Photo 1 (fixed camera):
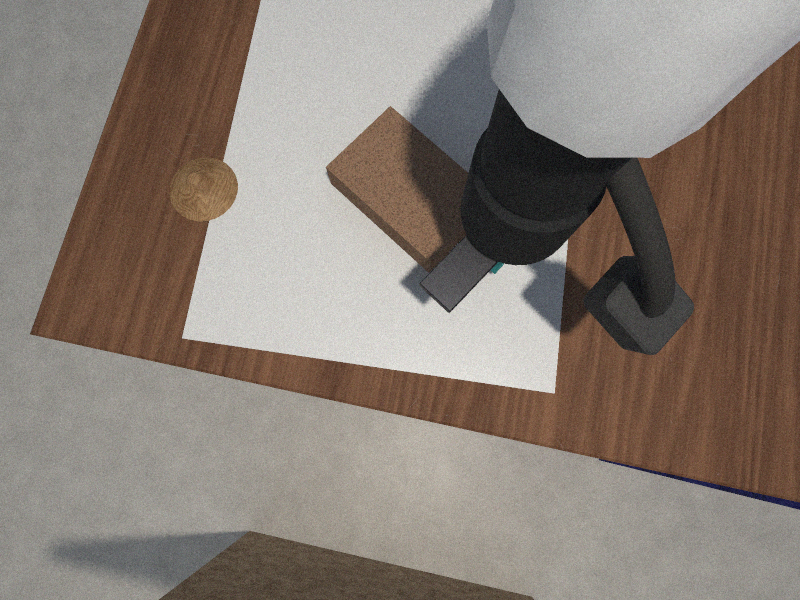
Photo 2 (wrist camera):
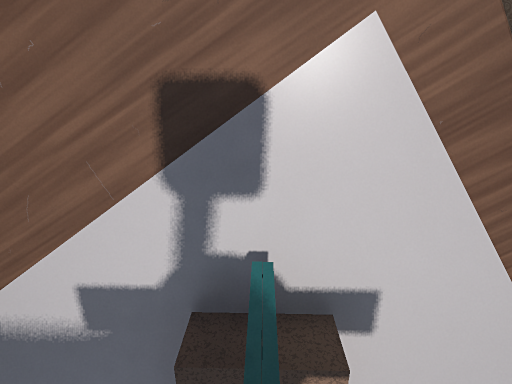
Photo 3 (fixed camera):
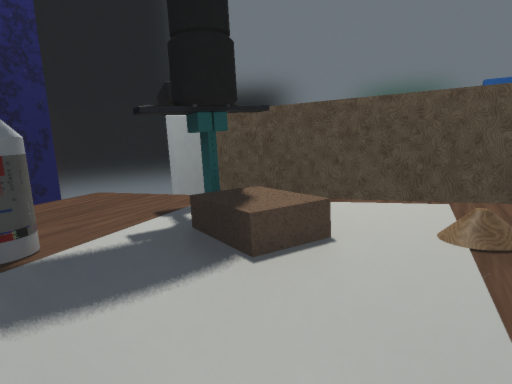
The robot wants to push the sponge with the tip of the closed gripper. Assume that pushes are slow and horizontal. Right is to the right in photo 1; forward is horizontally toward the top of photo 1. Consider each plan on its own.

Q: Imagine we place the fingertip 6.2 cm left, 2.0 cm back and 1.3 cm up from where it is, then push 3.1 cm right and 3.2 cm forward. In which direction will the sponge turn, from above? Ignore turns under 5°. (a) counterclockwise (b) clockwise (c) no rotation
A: a

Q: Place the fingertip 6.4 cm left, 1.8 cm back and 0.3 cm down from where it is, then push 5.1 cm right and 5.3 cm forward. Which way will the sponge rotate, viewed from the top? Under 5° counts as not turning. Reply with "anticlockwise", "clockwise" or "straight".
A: anticlockwise

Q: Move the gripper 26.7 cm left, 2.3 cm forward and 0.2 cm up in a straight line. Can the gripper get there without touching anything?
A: No

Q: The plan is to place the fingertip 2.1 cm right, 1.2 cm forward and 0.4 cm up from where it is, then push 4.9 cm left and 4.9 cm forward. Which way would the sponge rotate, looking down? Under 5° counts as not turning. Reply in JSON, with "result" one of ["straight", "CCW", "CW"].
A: {"result": "CCW"}

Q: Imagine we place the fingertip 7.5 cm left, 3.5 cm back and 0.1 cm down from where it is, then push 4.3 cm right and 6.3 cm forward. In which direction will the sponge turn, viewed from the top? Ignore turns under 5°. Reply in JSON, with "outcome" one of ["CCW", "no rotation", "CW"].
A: {"outcome": "CCW"}

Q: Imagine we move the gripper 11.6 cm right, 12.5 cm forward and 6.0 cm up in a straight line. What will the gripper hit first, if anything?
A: The bottle

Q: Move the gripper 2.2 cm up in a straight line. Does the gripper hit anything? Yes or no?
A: No

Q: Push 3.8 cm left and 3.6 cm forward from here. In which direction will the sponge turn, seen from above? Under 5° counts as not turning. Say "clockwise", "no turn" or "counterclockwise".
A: no turn

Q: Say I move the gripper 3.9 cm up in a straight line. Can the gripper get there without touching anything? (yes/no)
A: yes

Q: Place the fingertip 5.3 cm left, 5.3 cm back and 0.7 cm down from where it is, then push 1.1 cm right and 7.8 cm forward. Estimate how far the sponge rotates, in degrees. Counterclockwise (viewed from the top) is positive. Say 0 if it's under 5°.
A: 19
